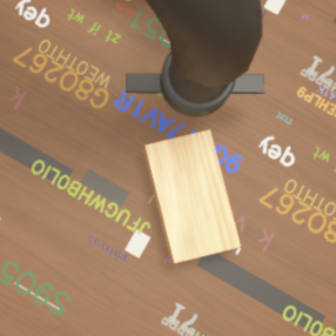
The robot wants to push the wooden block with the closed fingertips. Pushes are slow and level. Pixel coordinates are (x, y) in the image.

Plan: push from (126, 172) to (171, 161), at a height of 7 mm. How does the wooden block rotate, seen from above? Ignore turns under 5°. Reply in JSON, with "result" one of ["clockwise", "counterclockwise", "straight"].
{"result": "clockwise"}

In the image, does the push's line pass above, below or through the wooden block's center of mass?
Above it
